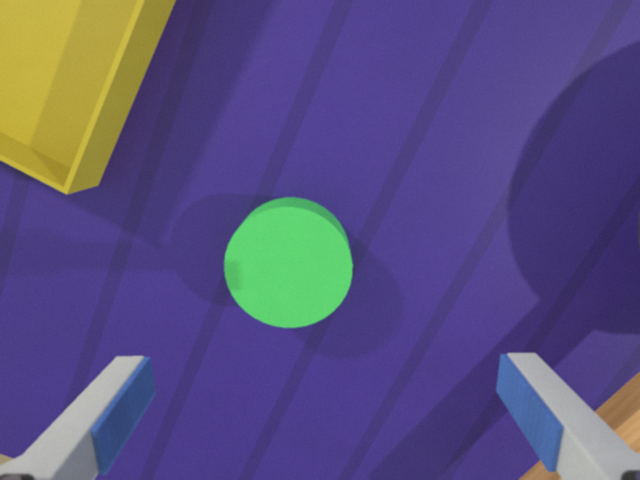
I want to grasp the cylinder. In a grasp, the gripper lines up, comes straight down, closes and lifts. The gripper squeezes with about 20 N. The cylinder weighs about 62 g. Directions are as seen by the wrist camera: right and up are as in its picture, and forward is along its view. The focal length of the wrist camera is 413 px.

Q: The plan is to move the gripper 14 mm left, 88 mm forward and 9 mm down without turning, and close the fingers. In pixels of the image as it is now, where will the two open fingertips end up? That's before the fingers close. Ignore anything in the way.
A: [194, 336] and [398, 334]

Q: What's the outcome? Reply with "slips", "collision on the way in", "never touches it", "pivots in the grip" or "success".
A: never touches it

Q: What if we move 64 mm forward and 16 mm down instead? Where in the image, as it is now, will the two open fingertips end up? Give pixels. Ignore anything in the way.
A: [209, 365] and [438, 363]

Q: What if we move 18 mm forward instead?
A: [174, 357] and [475, 355]

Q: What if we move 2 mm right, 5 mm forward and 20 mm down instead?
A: [165, 432] and [496, 430]
